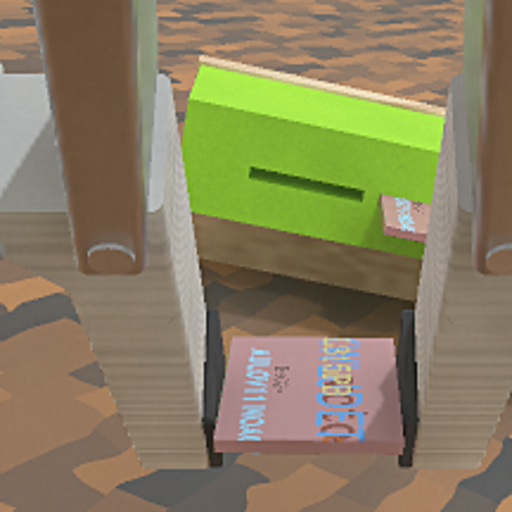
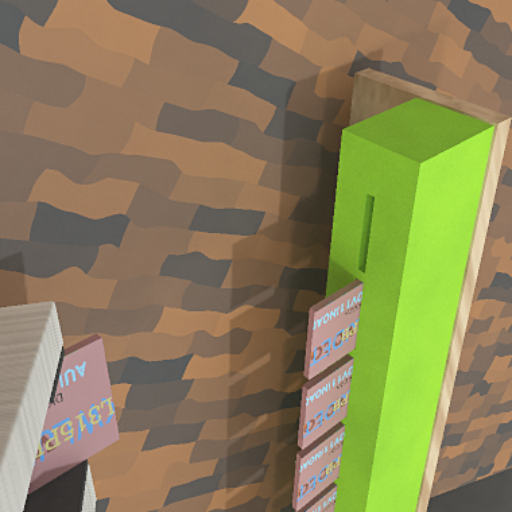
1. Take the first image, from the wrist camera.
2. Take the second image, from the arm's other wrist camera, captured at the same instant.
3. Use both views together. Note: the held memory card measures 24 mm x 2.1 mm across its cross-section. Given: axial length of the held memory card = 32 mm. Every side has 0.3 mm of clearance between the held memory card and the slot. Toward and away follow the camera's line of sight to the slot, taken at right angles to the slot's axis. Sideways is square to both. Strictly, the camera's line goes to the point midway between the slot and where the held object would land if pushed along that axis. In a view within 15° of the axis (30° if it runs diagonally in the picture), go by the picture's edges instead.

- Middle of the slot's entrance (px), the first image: [306, 184]
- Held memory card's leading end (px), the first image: [312, 343]
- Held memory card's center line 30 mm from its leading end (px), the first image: [308, 439]
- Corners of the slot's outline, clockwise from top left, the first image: [250, 166], [365, 190], [362, 202], [248, 178]
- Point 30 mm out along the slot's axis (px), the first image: [306, 231]
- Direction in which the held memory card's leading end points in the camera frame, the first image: [0.02, -0.48, 0.88]
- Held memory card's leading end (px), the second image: [108, 386]
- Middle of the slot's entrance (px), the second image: [365, 234]
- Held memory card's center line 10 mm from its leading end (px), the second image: [66, 410]
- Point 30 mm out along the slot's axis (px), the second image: [286, 278]
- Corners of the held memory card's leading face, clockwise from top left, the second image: [97, 333], [102, 337], [120, 438], [114, 433]
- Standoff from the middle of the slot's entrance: 82.4 mm
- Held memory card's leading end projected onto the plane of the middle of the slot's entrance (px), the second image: [367, 238]
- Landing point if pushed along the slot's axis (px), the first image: [312, 181]

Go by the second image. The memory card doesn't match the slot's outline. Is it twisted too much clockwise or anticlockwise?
anticlockwise

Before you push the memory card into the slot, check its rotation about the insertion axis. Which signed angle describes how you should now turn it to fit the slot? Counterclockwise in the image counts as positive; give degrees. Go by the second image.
-12°

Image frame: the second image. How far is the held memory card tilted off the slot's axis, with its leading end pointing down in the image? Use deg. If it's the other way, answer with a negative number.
1

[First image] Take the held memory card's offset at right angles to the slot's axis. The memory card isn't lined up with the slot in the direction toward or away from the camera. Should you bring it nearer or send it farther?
Farther
